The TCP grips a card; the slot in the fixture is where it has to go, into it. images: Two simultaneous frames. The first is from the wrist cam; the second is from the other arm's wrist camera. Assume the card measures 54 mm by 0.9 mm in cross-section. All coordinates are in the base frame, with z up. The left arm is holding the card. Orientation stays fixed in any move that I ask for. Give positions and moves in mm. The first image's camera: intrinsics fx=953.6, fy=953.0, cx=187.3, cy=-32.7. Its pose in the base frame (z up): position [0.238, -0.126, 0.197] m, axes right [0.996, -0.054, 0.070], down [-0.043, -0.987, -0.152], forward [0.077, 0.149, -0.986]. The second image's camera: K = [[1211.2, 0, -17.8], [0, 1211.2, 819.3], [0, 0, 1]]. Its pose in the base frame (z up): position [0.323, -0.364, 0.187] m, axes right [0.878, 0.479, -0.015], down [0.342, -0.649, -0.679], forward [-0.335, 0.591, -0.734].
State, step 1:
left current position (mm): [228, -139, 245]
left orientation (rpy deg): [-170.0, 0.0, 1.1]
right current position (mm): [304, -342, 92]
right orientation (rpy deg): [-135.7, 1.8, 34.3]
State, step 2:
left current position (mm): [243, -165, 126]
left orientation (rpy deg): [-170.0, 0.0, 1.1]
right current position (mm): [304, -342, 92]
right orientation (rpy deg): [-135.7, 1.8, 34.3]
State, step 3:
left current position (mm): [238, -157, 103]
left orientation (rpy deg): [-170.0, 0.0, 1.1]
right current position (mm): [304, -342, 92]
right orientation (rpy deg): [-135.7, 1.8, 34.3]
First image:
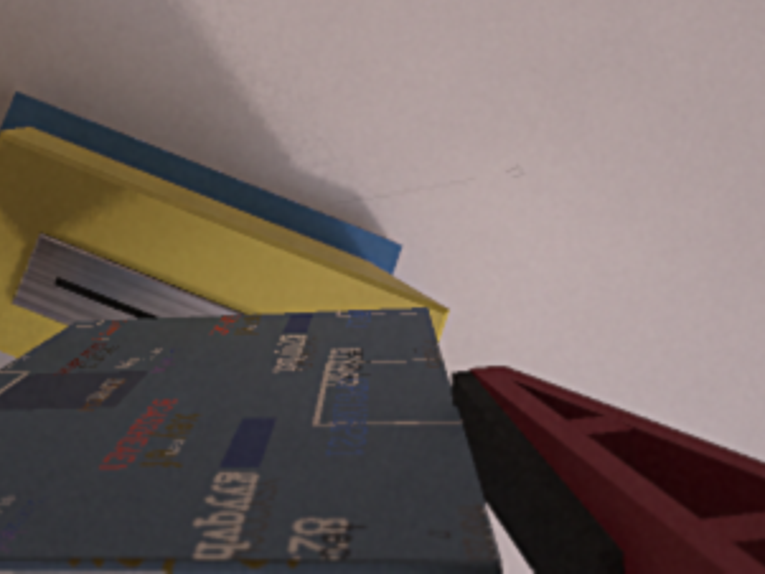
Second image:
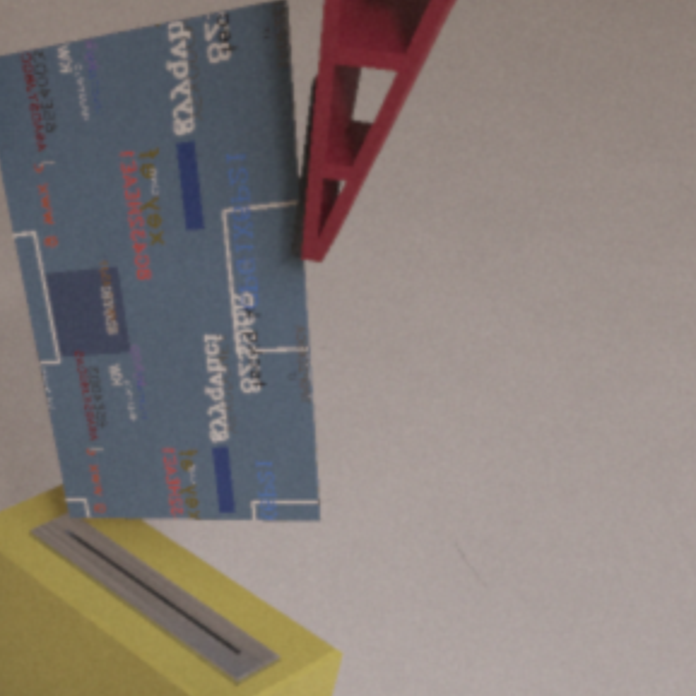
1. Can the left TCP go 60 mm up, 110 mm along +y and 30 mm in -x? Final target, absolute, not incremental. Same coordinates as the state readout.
[208, -47, 163]
